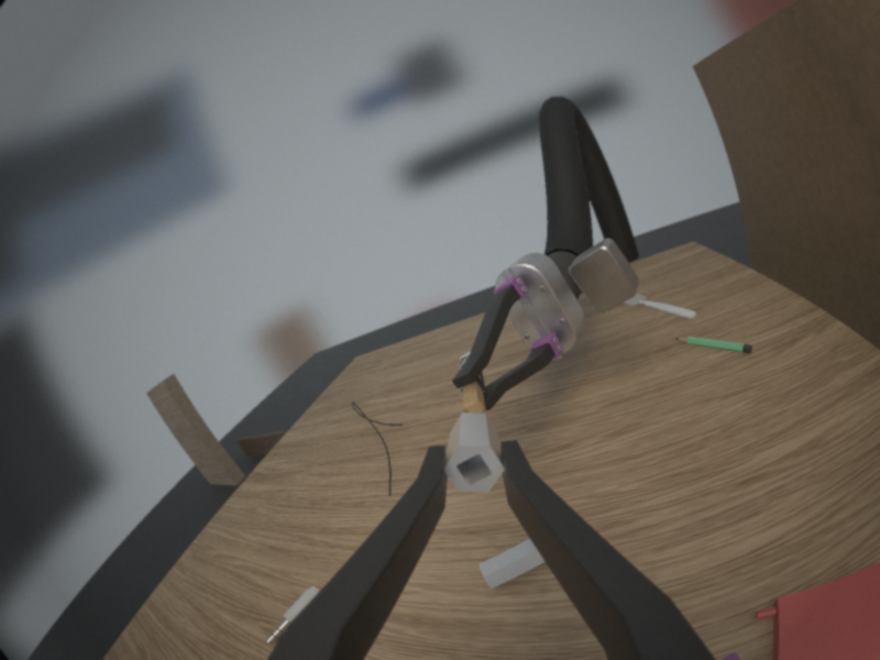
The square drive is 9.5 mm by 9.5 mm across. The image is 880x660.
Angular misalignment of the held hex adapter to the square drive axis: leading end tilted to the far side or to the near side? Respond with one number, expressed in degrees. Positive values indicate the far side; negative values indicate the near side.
5.7

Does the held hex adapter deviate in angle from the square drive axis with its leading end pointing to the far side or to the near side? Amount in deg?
5.7 degrees to the far side

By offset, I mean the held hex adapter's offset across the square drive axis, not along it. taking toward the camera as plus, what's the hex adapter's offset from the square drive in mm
-1.0 mm

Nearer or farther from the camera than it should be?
farther
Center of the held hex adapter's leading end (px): (473, 432)
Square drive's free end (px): (474, 409)
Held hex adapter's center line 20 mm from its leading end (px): (473, 448)
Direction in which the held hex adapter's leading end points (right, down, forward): [0.08, -0.05, 1.00]
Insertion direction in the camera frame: [0.05, -0.15, 0.99]
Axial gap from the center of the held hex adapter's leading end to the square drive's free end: 25.3 mm
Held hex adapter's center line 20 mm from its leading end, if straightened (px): (474, 452)
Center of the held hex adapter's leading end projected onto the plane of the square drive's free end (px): (472, 411)
